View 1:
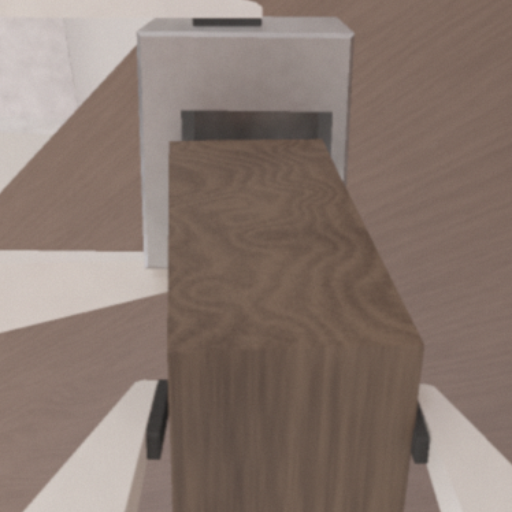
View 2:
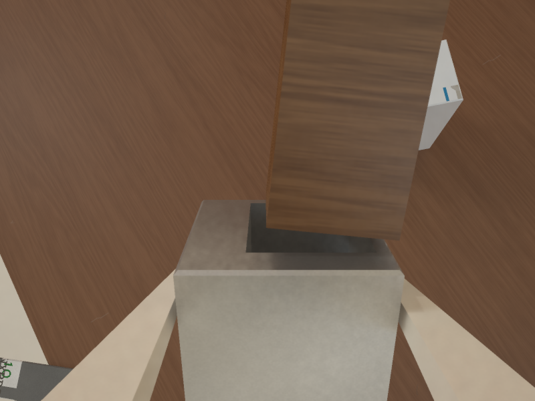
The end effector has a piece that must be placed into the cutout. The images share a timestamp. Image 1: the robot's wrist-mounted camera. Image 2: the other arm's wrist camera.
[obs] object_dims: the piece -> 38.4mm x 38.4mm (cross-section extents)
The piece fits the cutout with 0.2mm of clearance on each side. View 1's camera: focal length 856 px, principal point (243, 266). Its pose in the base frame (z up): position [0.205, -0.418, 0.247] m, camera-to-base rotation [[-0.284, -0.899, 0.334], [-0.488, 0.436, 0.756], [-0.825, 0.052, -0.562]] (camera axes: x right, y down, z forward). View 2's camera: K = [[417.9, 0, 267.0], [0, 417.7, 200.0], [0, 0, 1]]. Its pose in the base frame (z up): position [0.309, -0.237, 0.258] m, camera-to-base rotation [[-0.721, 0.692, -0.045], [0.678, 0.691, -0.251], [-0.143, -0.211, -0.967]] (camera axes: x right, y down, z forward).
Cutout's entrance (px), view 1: (255, 184)
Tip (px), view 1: (244, 211)
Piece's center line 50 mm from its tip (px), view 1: (263, 304)
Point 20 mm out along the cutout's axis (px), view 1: (255, 206)
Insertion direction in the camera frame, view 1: [0.01, -0.35, 0.94]
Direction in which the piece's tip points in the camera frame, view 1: [-0.08, -0.45, 0.89]
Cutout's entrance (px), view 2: (305, 224)
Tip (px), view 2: (324, 213)
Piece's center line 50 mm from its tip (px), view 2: (348, 53)
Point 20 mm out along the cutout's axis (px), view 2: (307, 168)
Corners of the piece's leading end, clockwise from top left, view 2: (265, 191), (367, 201), (399, 240), (266, 227)
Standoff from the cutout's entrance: 5.6 mm
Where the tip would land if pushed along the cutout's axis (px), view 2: (323, 228)
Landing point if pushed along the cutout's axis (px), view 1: (245, 205)
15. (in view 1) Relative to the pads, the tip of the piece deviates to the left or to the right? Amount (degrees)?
Left, 5.2 deg
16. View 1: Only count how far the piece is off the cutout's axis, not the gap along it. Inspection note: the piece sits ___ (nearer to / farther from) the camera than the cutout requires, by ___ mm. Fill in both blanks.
Farther from, 5.7 mm
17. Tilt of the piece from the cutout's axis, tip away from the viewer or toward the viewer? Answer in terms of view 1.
Toward
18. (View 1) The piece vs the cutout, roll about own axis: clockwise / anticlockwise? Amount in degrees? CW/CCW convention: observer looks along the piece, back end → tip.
0.0 deg
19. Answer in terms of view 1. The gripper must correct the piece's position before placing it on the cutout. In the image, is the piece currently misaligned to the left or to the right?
To the left
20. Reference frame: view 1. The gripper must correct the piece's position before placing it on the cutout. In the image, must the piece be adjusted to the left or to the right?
To the right
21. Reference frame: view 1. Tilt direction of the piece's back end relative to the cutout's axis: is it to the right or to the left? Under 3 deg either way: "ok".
Right
